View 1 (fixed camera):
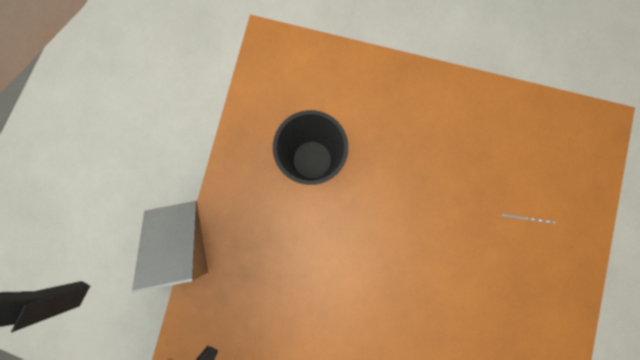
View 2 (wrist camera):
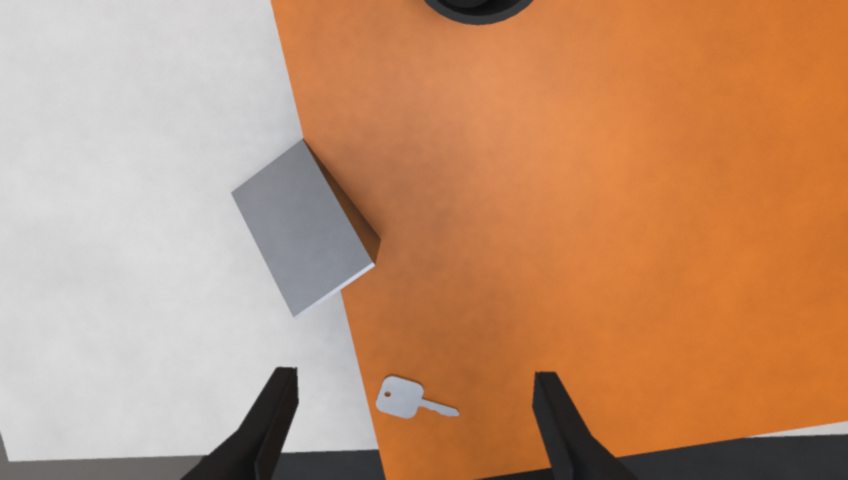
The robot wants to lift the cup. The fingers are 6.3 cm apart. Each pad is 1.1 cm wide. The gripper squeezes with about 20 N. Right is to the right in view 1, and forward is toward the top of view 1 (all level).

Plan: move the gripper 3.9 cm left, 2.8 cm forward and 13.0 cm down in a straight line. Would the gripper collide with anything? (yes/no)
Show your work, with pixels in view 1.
Path of the gripper's tip: (143, 325) to (173, 243)
Height above the table: 19.0 cm to 6.0 cm
Nothing is in the way.
Answer: no
